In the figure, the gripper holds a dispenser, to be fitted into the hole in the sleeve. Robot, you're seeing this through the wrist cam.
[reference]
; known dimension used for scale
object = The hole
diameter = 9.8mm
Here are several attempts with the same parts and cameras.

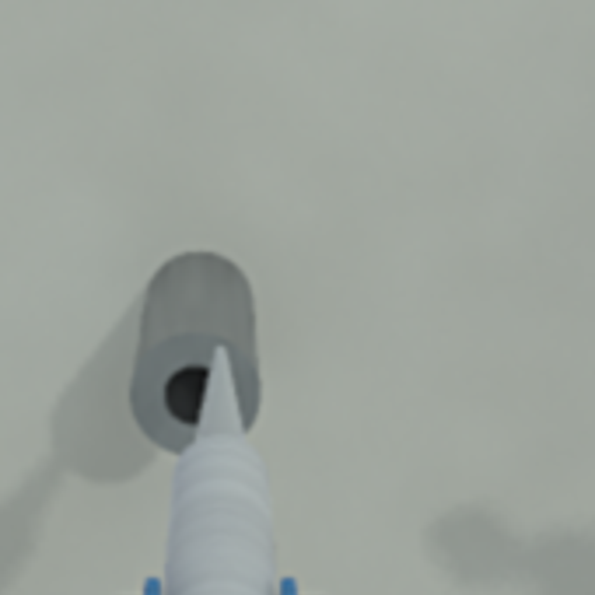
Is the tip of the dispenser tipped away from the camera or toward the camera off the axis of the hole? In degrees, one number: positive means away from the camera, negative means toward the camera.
0
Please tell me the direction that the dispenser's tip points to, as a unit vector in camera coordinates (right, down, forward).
[0.00, -0.39, 0.92]
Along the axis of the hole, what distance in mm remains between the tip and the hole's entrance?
10.9 mm

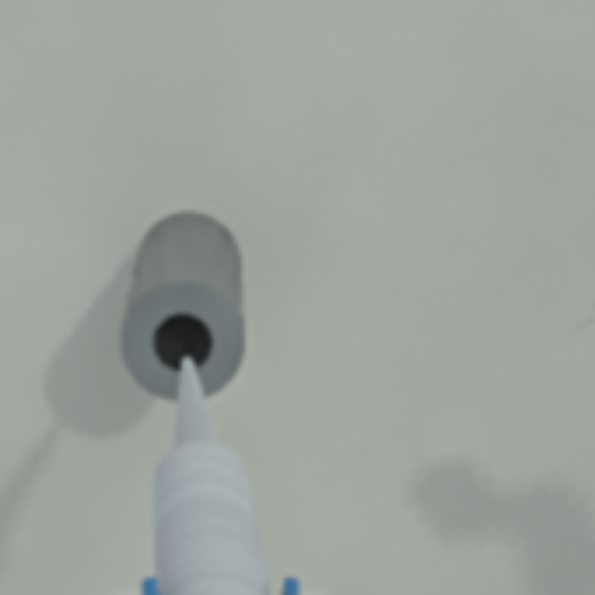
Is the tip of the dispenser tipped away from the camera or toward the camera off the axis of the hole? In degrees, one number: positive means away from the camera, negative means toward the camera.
1
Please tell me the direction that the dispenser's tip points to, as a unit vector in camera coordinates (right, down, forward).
[-0.05, -0.37, 0.93]
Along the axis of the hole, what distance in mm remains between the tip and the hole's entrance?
25.0 mm
